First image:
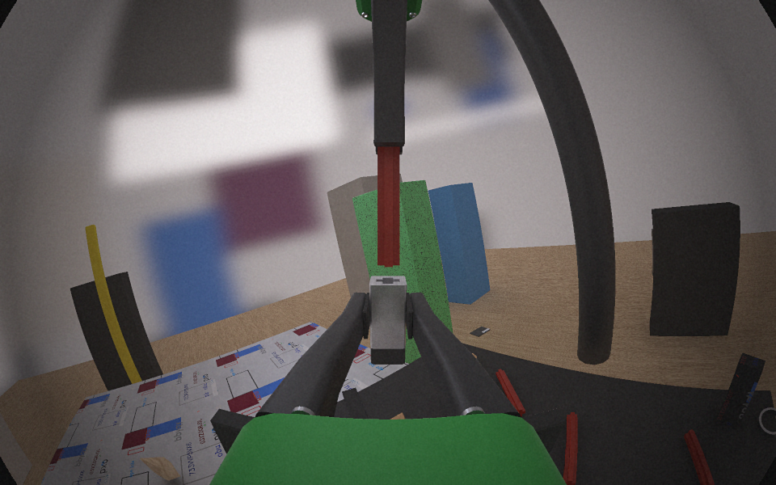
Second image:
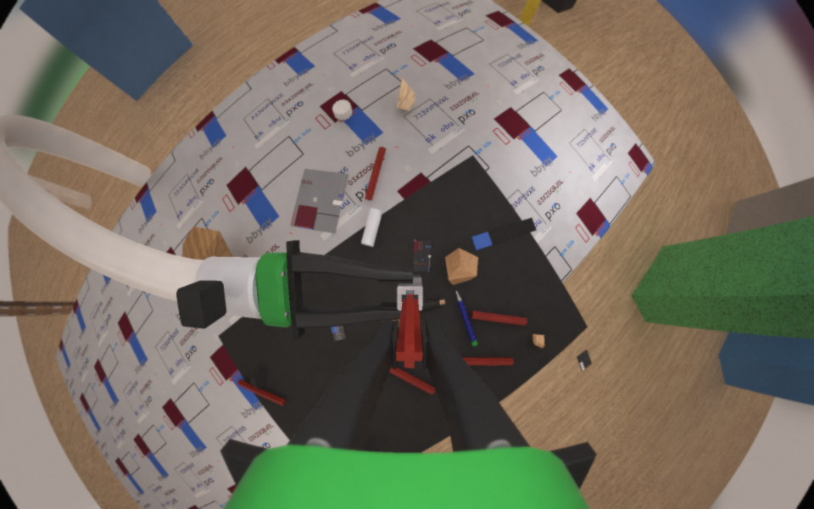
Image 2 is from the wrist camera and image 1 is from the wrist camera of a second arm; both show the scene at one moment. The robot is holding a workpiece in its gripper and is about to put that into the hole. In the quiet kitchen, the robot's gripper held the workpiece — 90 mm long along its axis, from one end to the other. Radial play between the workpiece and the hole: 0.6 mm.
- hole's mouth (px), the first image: [388, 280]
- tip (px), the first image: [388, 264]
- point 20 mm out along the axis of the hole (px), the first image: [388, 243]
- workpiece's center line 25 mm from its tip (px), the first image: [388, 217]
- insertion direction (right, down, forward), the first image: [0.00, 0.99, 0.13]
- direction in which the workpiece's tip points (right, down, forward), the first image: [0.00, 0.99, 0.13]
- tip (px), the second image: [410, 301]
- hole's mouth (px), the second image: [409, 298]
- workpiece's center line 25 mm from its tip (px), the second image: [410, 312]
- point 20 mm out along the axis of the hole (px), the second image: [409, 305]
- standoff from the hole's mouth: 0.85 cm
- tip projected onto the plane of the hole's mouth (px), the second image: [410, 298]
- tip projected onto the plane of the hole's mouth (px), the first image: [388, 280]

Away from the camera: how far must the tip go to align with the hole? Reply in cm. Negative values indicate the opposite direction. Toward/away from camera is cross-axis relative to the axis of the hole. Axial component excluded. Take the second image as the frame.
-0.03

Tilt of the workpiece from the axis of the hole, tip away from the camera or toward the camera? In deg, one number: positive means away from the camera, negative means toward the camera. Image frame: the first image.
0.2
